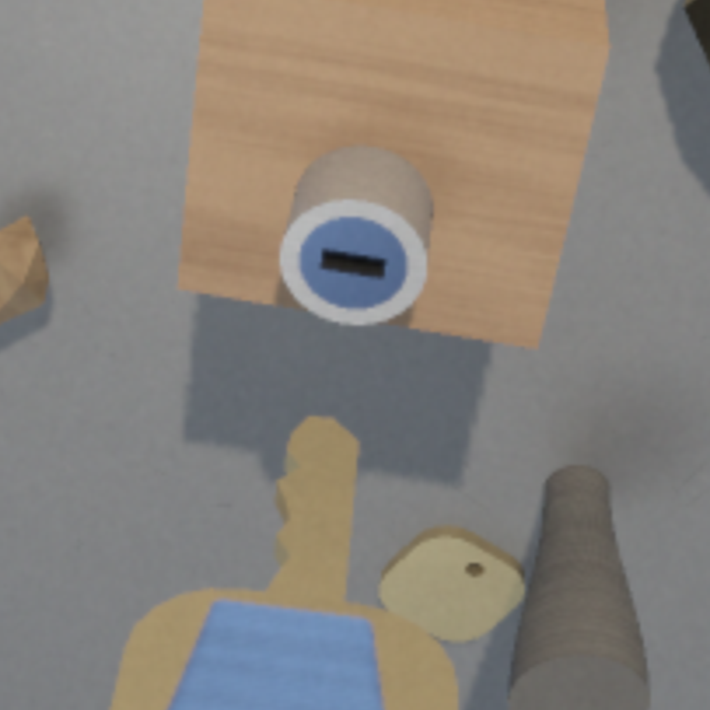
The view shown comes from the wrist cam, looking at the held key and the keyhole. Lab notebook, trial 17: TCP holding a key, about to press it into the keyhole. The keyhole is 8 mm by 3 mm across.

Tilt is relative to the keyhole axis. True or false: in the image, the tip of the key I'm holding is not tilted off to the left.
False

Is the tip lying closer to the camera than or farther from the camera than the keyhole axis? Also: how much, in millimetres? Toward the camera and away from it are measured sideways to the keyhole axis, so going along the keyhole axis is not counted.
9 mm closer

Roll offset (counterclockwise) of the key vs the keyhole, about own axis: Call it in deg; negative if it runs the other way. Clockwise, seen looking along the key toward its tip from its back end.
1.3

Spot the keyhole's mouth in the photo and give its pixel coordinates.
[353, 263]

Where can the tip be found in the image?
[320, 427]

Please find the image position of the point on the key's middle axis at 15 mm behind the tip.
[308, 529]

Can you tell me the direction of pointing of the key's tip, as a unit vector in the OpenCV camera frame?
[0.08, -0.55, 0.83]

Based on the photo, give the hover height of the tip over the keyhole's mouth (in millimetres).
44

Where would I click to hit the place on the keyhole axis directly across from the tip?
[311, 497]

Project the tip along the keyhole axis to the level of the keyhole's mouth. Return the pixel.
[361, 200]
